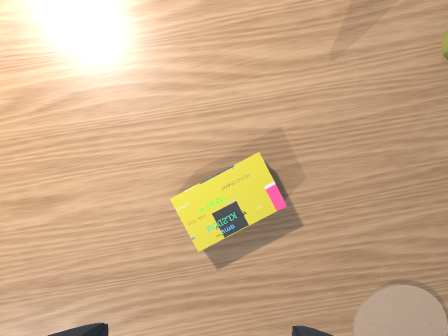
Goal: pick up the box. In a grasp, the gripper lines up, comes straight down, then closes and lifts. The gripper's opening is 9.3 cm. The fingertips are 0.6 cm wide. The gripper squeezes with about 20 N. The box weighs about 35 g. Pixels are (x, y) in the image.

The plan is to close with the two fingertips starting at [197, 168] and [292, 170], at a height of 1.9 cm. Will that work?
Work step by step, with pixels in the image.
Way in: clear.
The fingers overlap it by 0.7 cm from their tips.
They meet a corner or a slope.
That's too steep for friction to hold.
Answer: No.
